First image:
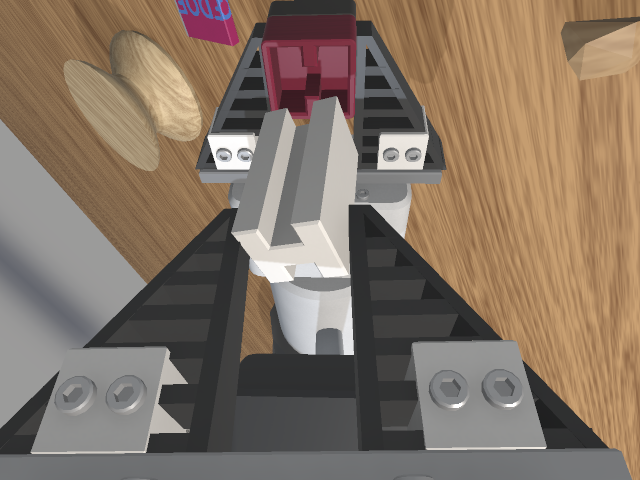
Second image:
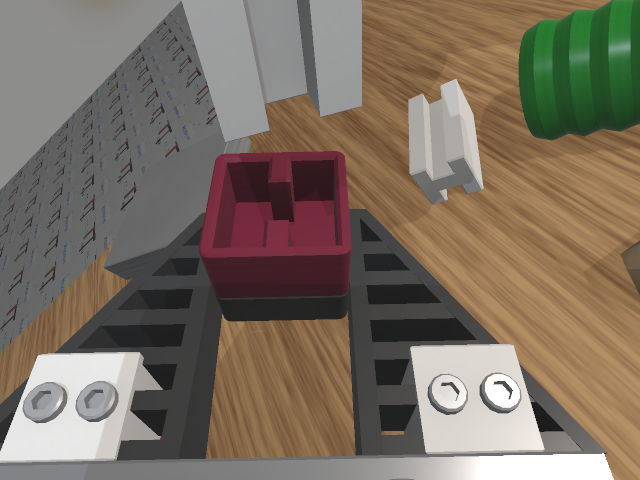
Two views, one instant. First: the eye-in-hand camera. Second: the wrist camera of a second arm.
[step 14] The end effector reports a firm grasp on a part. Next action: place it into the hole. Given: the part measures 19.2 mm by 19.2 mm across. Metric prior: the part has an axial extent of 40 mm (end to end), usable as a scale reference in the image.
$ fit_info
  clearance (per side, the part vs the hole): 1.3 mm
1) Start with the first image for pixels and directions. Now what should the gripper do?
Swing the part's tail end 3.4 degrees right, pivoting on its tip. Twist it 17.0 degrees clockwise, as seen from its tail end. Shift the part 2.1 mm left. Then slide it straight in.

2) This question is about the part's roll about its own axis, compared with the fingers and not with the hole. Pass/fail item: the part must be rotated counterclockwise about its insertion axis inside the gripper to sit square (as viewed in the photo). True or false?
False

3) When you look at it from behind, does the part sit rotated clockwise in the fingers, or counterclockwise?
counterclockwise

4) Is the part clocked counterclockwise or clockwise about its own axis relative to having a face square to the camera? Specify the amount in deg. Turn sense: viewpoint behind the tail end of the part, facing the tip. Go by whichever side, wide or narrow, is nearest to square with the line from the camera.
Counterclockwise, 27.9 degrees
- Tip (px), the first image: (313, 133)
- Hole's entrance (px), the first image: (310, 83)
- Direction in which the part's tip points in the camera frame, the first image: [0.11, -0.79, 0.60]
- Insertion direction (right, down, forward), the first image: [0.05, -0.80, 0.60]
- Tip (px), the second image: (277, 88)
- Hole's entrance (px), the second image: (277, 197)
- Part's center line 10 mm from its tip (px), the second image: (266, 21)
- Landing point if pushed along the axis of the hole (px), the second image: (289, 196)
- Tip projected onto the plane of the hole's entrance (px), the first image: (317, 82)
